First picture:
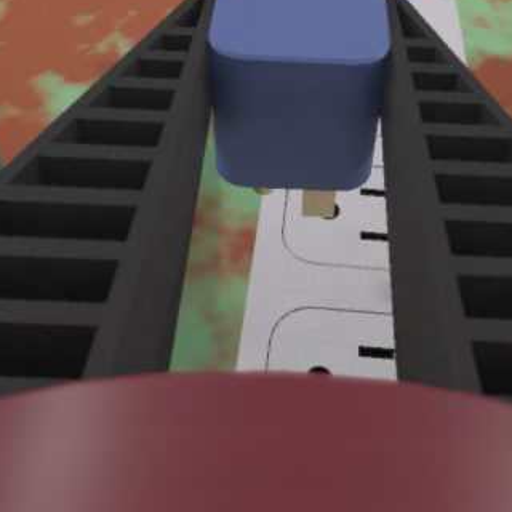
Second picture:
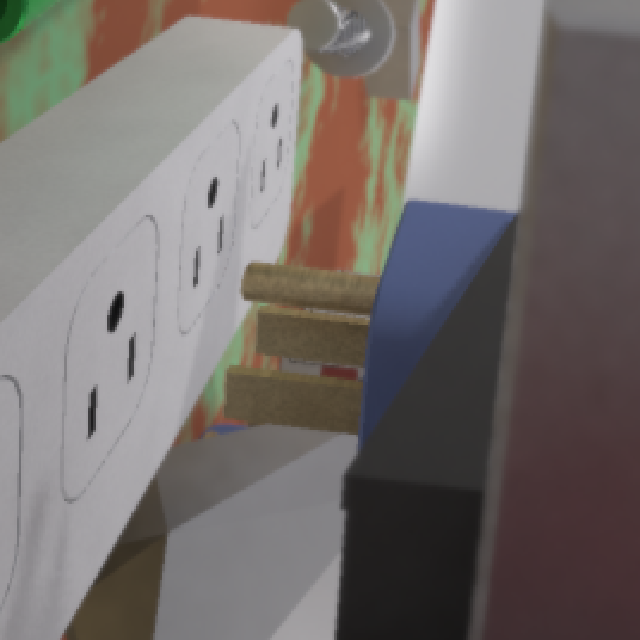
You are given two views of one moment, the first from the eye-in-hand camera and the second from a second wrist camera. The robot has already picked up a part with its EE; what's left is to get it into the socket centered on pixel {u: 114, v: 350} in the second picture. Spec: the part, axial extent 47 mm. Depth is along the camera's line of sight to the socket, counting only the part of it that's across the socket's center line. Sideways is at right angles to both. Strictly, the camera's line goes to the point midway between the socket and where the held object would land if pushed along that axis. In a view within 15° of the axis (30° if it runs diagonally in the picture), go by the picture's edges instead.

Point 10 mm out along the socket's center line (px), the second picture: (185, 359)

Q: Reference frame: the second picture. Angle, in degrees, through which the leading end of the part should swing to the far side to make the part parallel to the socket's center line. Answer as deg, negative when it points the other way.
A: 0.0
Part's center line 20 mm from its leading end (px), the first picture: (296, 118)
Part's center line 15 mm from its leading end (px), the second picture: (361, 337)
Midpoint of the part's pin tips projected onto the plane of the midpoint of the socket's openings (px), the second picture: (78, 301)
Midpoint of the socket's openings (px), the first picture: (353, 212)

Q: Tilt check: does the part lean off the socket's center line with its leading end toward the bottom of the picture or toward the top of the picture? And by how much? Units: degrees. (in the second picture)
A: 0.0 deg

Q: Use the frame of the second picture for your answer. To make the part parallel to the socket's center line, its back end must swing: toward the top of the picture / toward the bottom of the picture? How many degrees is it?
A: 0.0 deg
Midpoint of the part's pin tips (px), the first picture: (292, 188)
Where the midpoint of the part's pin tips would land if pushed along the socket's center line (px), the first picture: (289, 249)
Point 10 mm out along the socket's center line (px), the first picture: (356, 184)

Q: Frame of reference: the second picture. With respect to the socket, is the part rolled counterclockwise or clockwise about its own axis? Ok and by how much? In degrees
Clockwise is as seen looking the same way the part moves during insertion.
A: 2.7 deg counterclockwise
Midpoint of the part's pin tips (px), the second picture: (242, 322)

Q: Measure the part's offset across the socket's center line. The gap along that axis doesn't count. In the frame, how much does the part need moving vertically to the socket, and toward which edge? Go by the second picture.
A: 5.3 mm, toward the bottom edge

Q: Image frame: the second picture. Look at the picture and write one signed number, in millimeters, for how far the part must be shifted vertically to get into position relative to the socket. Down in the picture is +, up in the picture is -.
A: +5.3 mm

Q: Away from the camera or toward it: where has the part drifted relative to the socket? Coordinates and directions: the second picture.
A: Toward it

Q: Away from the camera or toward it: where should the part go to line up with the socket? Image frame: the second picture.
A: Away from it

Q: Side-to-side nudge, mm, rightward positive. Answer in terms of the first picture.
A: 13.7 mm

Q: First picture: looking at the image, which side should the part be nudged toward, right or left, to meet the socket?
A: right
